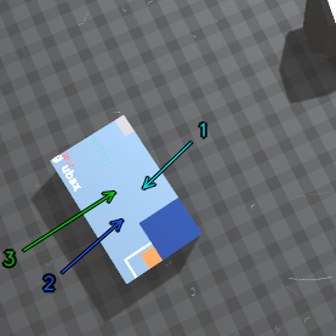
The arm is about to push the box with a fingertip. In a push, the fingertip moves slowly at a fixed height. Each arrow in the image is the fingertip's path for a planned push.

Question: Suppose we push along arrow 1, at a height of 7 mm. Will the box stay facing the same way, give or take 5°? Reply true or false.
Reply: true
